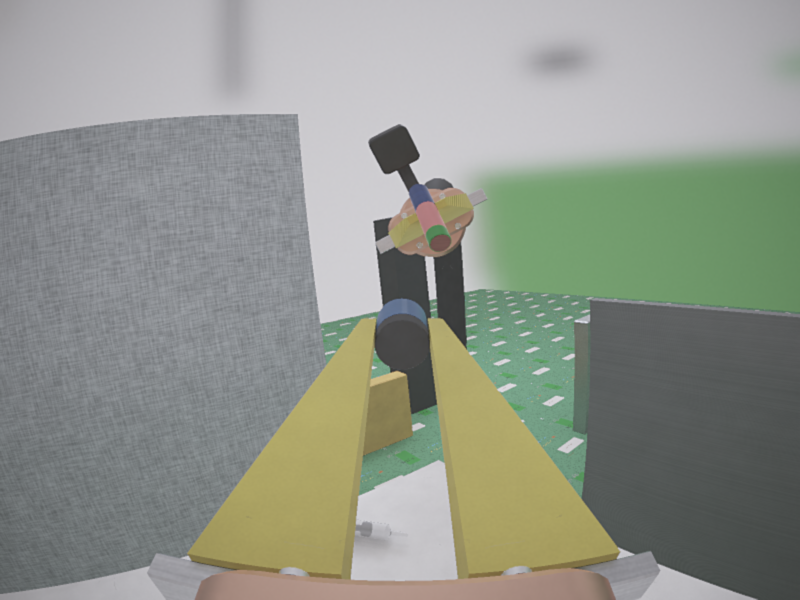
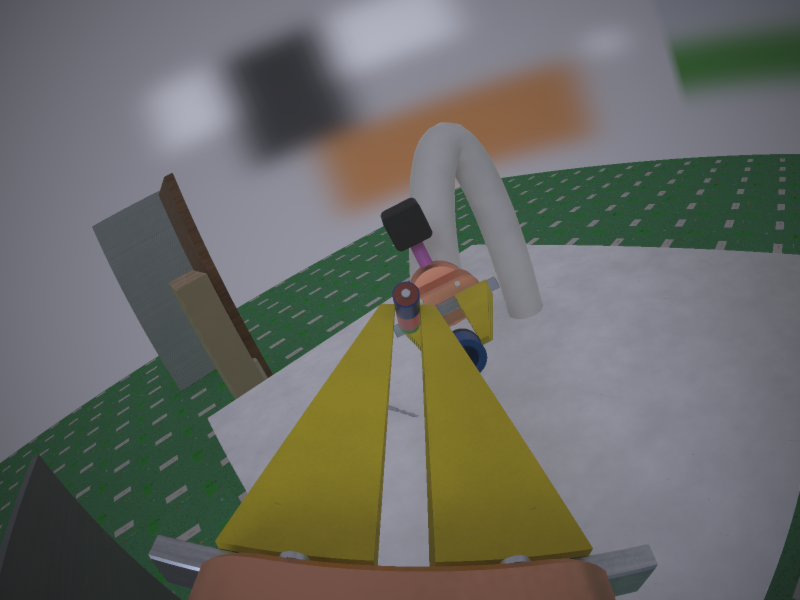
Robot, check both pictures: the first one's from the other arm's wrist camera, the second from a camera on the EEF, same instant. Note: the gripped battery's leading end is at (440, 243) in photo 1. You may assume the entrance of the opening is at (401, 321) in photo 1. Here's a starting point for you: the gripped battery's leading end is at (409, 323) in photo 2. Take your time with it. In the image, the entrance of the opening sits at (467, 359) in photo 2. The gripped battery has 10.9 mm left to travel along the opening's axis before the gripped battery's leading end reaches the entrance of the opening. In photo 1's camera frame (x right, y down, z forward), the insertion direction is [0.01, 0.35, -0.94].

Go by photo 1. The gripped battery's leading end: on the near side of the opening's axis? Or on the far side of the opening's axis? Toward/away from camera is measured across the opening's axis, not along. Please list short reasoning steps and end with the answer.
Photo 1: tip at (440, 243), opening at (401, 321)
Photo 2: tip at (409, 323), opening at (467, 359)
Let g be the gap along the axis, d the offset away from photo 1's camera, and s the offset to the right in photo 1
s ≈ 22.8 mm
In photo 1 it looks 34.0 mm out along the axis: 0.4 g - 0.9 d + 0.14 s = 34.0
In photo 2 it looks -26.4 mm out along the axis: 0.33 g + 0.94 d - 0.12 s = -26.4
Solving: g = 11.4 mm, d = -29.2 mm
Answer: Near side
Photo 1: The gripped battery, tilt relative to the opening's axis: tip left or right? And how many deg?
6° right
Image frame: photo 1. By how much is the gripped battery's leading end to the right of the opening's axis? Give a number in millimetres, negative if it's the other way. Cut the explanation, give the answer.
22.8
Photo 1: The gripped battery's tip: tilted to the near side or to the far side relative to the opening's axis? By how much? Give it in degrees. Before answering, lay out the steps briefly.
Tip at (440, 243)
30 mm back along its center line: (424, 206)
If it were straight, that would be at (434, 230)
The difference has a component of 26.4 px to the near side
At about 1.94 px/mm, that's 26.4 / 1.94 = 13.6 mm
Its back end leans asin(13.6 / 30) = 27° that way, so its tip points to the far side
Answer: 27° to the far side
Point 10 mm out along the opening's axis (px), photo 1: (401, 312)
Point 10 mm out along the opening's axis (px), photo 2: (469, 365)
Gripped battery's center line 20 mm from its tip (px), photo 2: (407, 311)
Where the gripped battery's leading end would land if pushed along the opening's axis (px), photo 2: (409, 318)
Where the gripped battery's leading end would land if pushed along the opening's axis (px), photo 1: (443, 249)
